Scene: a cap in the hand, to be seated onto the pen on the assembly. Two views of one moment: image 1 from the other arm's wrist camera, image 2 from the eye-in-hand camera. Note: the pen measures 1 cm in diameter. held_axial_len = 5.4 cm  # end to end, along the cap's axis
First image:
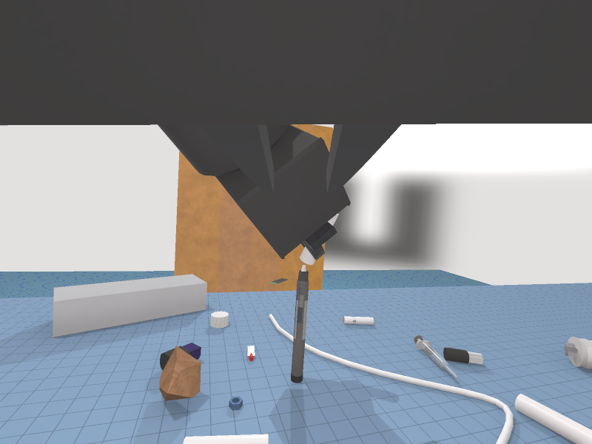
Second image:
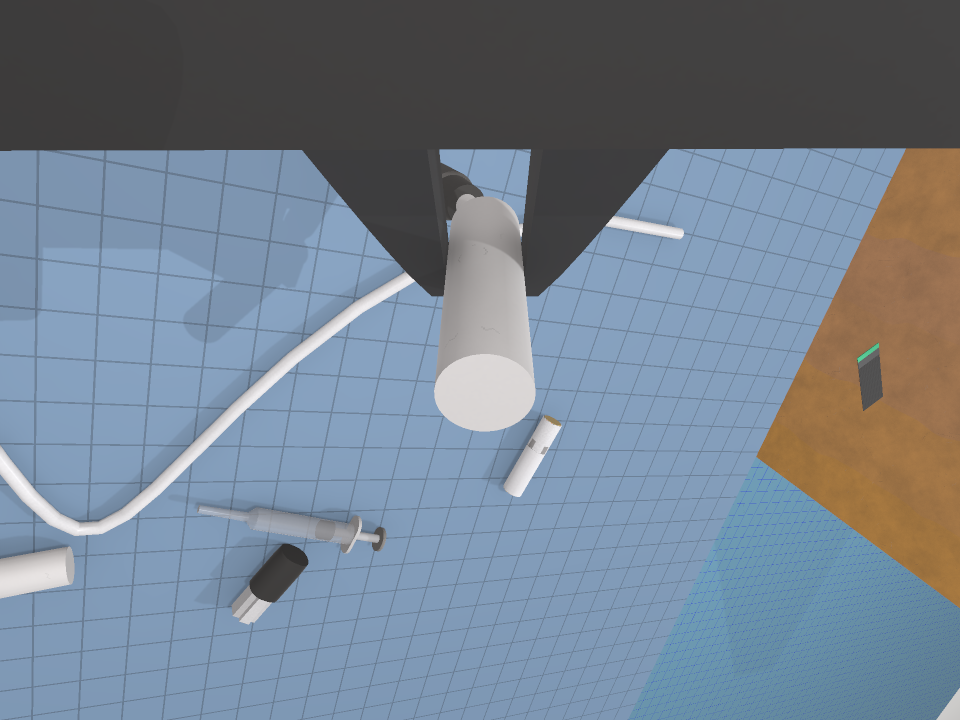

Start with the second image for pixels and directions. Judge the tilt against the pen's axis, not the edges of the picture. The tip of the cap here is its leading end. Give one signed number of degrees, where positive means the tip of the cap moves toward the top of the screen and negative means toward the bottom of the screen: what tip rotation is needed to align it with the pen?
-10
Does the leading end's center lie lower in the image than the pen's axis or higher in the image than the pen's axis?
Lower
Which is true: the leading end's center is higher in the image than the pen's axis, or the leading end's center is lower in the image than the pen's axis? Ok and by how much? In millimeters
2.7 mm lower
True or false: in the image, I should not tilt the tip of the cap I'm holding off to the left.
False
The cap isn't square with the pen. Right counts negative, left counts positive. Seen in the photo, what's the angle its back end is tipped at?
23°
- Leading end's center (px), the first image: [306, 260]
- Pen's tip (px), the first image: [304, 265]
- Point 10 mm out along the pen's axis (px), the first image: [304, 254]
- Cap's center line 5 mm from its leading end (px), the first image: [308, 256]
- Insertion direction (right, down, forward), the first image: [-0.06, 1.00, 0.05]
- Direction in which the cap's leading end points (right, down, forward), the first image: [-0.41, 0.87, 0.28]
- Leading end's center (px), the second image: [484, 228]
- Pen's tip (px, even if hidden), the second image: [476, 211]
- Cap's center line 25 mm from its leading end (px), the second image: [484, 289]
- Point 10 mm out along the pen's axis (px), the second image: [495, 223]
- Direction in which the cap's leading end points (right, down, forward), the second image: [0.01, -0.61, 0.79]
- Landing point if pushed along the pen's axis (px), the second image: [477, 223]
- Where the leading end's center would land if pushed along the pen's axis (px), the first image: [306, 264]
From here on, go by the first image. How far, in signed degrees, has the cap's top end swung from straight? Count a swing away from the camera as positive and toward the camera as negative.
-14°
